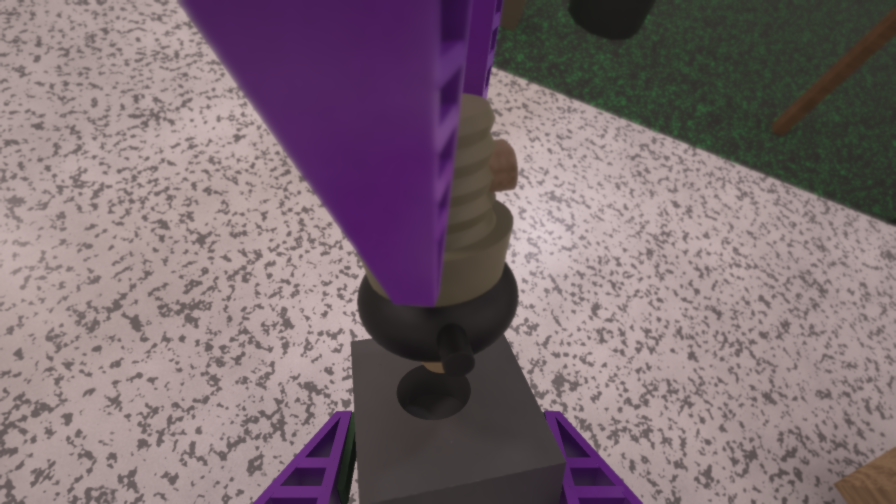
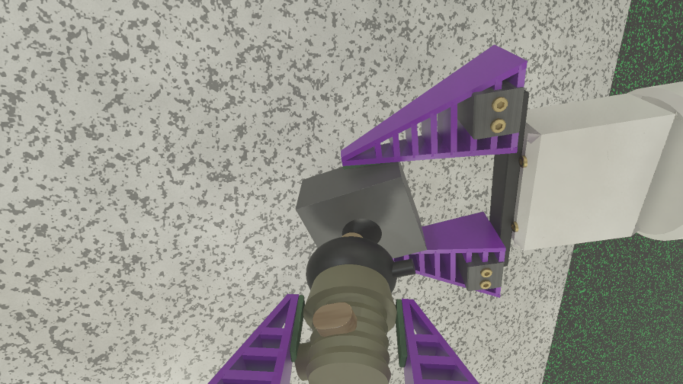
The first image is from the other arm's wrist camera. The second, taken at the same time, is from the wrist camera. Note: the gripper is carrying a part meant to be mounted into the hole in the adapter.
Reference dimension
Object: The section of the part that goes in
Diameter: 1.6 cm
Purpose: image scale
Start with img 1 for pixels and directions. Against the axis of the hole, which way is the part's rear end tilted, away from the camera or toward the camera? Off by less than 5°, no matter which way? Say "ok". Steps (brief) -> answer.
Tip at (443, 357)
10 mm back along its center line: (440, 323)
If it were straight, that would be at (442, 324)
The difference has a component of 0.5 px away from the camera
At about 2.9 px/mm, that's 0.5 / 2.9 = 0.2 mm
Its rear end leans asin(0.2 / 10) = 1° that way, so its tip points toward the camera
=> ok

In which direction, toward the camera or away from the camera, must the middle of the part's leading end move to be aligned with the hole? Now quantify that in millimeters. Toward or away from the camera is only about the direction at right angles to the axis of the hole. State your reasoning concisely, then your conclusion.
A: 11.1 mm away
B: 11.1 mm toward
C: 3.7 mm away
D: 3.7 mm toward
Img 1: tip at (443, 357), hole at (433, 389)
Img 2: tip at (352, 241), hole at (361, 234)
Let g be the gap along the axis, d the offset away from img 1's camera, and s the offset to the right in img 1
s ≈ 2.4 mm
In img 1 it looks 7.1 mm out along the axis: 0.68 g + 0.73 d - 0.01 s = 7.1
In img 2 it looks -4.0 mm across the axis (right is positive): -0.99 d - 0.16 s = -4.0
Solving: g = 6.6 mm, d = 3.7 mm
=> D
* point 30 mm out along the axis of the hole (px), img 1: (429, 283)
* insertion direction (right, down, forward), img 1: [0.01, 0.86, 0.51]
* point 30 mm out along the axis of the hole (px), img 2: (362, 288)
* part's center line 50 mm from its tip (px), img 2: (348, 358)
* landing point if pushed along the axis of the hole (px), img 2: (352, 231)
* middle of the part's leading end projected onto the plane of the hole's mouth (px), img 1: (443, 377)

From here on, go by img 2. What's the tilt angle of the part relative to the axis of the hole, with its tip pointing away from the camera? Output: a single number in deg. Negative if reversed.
-3

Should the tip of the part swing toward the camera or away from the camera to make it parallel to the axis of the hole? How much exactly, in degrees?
away, 3°
